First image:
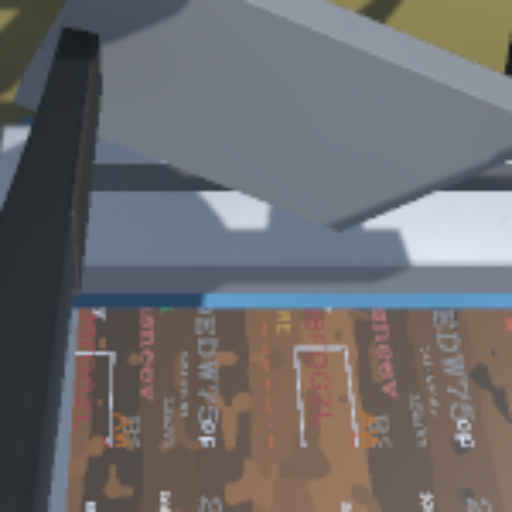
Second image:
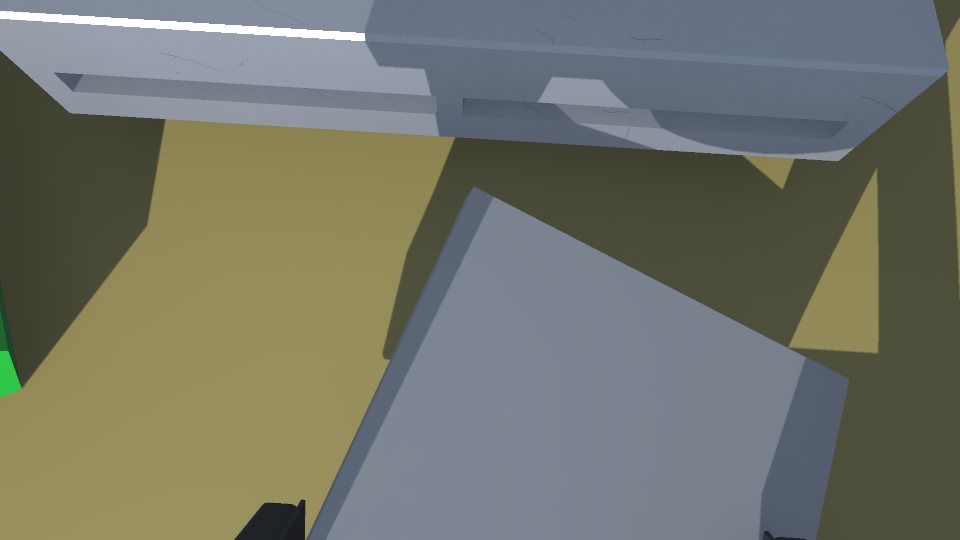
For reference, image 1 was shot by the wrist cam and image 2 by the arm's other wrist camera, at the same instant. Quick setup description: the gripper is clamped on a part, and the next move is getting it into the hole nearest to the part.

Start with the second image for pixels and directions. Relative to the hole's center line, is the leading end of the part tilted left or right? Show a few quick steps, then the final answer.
Leading end at (662, 289)
30 mm back along its center line: (601, 476)
If it were straight, that would be at (671, 493)
The difference has a component of 68.8 px left
At about 7.35 px/mm, that's 68.8 / 7.35 = 9.4 mm
Its back end leans asin(9.4 / 30) = 18° that way, so its leading end points right
Final answer: Right
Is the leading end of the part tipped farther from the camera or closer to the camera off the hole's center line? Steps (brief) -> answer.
If it were straight, the part would be seen about 73° from end-on
It's seen about 68° from end-on
Its back end leans 73 - 68 = 5° closer to the camera, so its leading end points farther from the camera
Final answer: Farther
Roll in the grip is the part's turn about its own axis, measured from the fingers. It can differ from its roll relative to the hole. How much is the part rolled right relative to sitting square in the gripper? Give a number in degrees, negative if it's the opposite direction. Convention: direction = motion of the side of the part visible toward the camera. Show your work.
Across its leading end, its midline runs from (470, 191) to (837, 379)
Square in the fingers, that would run from (463, 212) to (878, 373)
So it's rolled about 15° right
Final answer: +15
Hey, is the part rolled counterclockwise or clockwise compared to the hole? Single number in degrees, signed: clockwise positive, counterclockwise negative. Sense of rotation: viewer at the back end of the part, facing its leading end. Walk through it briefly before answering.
Across its leading end, its midline runs from (470, 191) to (837, 379)
Matched to the hole, that would run from (463, 212) to (878, 373)
So it's rolled about 15° clockwise
Final answer: +15
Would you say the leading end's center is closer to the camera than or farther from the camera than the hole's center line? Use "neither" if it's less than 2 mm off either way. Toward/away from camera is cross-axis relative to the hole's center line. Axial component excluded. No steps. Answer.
Closer
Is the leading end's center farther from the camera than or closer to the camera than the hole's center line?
Closer
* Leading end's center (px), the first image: (181, 155)
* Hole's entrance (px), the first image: (176, 177)
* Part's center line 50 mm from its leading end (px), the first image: (294, 65)
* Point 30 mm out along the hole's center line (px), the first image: (177, 138)
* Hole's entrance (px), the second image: (651, 118)
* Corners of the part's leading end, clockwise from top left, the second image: (474, 185), (849, 378), (825, 379), (466, 196)
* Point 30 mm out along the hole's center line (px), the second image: (657, 274)
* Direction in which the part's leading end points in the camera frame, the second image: [0.39, -0.87, 0.30]
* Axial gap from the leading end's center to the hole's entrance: 33.8 mm
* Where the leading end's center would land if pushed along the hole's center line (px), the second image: (654, 105)
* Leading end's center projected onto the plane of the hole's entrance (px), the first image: (179, 197)
